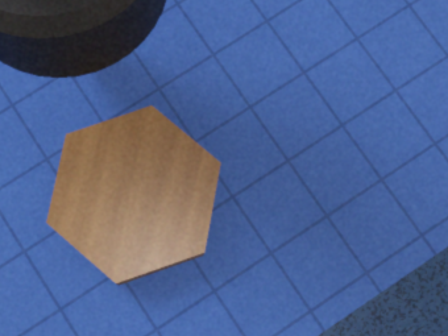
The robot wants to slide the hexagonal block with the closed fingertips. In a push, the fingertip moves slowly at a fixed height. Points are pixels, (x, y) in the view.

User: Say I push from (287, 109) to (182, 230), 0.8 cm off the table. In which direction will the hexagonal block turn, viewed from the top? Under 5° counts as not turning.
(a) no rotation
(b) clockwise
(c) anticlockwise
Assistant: b
